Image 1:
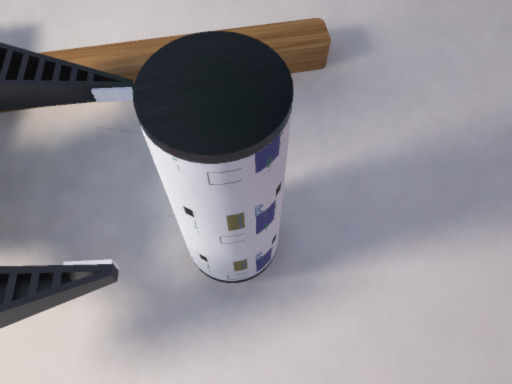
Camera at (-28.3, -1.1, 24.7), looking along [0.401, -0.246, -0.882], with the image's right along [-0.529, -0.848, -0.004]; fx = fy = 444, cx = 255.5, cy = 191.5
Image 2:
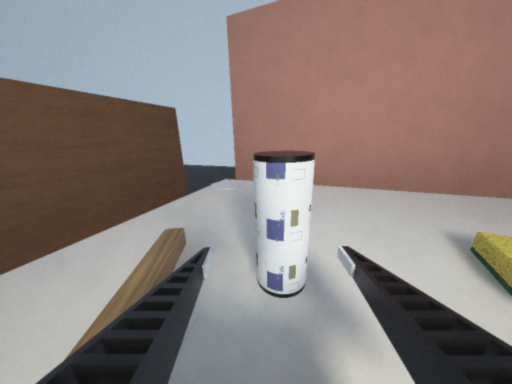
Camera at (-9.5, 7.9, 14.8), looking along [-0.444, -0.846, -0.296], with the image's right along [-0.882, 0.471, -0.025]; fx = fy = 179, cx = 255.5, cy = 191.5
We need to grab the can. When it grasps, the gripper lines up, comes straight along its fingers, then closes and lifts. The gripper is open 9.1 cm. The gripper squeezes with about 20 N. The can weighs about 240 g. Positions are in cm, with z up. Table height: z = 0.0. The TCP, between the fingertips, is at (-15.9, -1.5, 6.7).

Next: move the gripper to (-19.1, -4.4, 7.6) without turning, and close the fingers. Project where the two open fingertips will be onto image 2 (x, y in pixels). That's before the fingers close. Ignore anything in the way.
(237, 217) and (335, 215)

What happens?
It's held firmly, and lifts cleanly.
